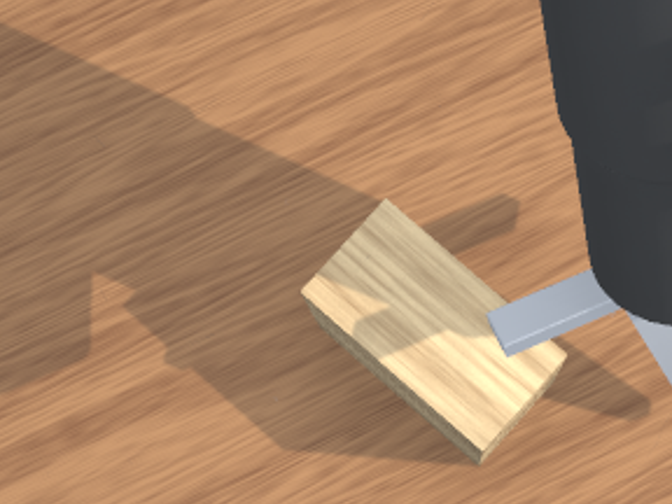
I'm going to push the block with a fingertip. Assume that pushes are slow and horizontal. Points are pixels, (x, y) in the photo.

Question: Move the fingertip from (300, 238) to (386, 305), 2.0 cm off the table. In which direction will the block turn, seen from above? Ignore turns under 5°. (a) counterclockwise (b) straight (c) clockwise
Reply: b

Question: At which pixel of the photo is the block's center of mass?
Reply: (434, 339)

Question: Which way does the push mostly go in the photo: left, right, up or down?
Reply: right
